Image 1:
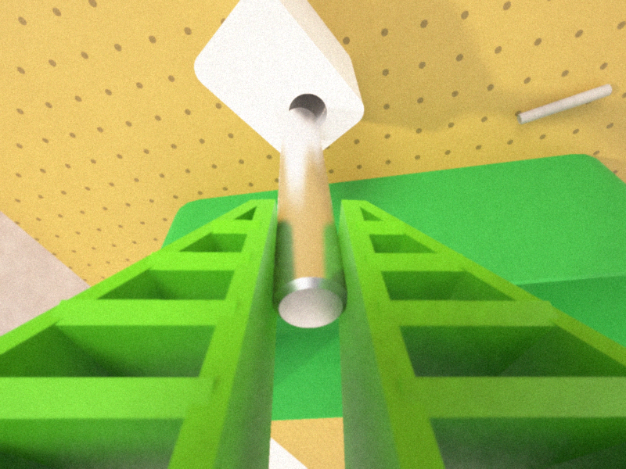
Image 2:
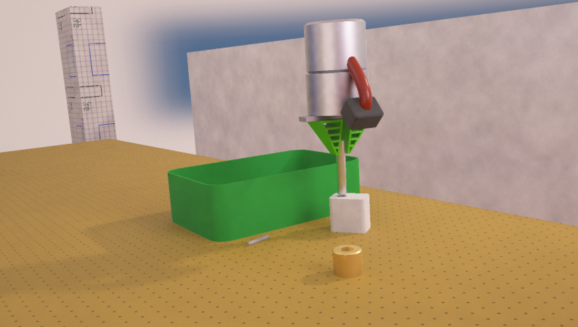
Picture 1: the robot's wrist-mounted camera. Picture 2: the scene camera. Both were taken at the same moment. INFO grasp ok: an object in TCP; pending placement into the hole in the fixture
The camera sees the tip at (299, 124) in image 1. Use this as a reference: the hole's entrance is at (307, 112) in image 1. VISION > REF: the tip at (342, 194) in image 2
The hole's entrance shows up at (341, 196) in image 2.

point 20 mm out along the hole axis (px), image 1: (307, 147)
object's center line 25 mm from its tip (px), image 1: (302, 161)
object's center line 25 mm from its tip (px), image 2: (341, 174)
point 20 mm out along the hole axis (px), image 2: (340, 180)
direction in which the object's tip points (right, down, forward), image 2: [0.06, 0.96, 0.28]
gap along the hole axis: 1.6 mm
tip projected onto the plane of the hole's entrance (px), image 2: (342, 195)
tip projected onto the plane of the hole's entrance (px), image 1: (300, 122)
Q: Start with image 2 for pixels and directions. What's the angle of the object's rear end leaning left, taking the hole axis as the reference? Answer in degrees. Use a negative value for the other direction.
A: -1
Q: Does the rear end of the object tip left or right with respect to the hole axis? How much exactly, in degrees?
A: 1 degree right
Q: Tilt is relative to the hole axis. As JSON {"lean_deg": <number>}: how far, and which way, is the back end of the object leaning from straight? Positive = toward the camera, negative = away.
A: {"lean_deg": 7}
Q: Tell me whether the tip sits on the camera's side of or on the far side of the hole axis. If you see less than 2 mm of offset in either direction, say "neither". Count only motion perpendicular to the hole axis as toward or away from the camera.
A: far side
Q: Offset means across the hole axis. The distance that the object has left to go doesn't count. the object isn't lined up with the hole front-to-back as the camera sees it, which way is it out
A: back, away from the camera
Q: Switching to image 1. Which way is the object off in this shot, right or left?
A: It's off to the left.
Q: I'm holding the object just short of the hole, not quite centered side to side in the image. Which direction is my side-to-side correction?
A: Rightward.
